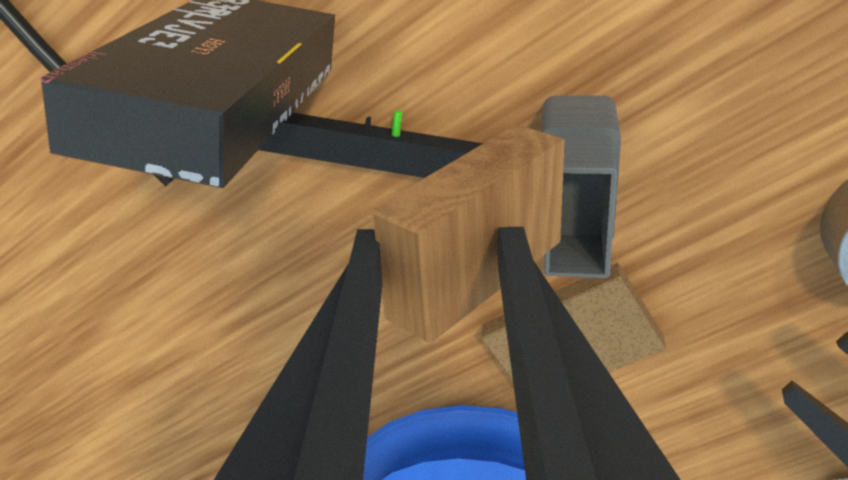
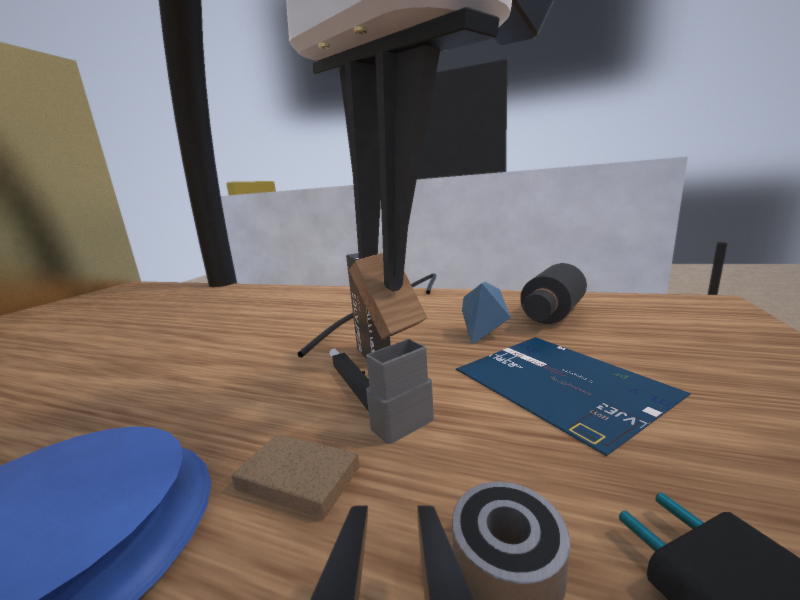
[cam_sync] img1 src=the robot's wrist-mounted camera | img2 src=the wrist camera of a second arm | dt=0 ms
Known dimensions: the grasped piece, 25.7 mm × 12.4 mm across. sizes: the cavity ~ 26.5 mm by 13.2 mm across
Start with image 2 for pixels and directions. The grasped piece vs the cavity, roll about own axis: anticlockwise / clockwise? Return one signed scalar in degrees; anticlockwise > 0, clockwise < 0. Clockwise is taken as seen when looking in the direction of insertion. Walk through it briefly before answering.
Across its tip, its midline runs from (387, 337) to (421, 321)
Matched to the cavity, that would run from (387, 336) to (421, 322)
So it's rolled about 2° clockwise
Answer: -2
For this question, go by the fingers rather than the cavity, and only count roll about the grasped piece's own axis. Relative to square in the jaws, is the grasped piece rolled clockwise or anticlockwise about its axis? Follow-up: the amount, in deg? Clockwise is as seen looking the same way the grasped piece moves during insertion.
3 degrees anticlockwise
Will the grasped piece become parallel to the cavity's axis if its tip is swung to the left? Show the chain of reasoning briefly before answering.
Tip at (405, 329)
30 mm back along its center line: (382, 282)
If it were straight, that would be at (401, 277)
The difference has a component of 19.7 px to the left
At about 1.8 px/mm, that's 19.7 / 1.8 = 10.9 mm
Its tail end leans asin(10.9 / 30) = 21° that way, so its tip points to the right
Answer: yes
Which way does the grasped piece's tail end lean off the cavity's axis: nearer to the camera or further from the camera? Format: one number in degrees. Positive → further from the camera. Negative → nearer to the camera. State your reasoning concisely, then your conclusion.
If it were straight, the grasped piece would be seen about 68° from end-on
It's seen about 94° from end-on
Its tail end leans 94 - 68 = 26° further from the camera, so its tip points nearer to the camera
Answer: +26
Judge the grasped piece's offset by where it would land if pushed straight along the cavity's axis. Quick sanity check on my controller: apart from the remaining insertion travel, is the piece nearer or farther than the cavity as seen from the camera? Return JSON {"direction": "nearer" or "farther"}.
{"direction": "farther"}
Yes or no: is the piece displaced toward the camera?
No
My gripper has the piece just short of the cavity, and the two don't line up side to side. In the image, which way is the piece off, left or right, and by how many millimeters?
Right, 5.7 mm
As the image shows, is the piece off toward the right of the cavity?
Yes
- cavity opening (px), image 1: (579, 225)
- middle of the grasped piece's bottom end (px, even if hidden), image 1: (540, 183)
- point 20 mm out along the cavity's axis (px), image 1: (580, 269)
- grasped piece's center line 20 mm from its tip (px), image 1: (483, 221)
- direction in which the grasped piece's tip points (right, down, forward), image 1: [0.67, -0.44, 0.59]
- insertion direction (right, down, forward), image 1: [0.16, -0.48, 0.86]
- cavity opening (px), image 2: (396, 350)
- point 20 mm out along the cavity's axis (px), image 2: (393, 314)
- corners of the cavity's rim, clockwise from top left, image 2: (368, 354), (408, 339), (423, 346), (382, 363)
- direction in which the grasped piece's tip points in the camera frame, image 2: [0.44, 0.89, -0.15]
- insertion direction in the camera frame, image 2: [0.07, 0.95, 0.30]
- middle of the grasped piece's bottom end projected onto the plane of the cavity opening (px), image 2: (405, 338)
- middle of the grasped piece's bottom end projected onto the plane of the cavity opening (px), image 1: (540, 173)
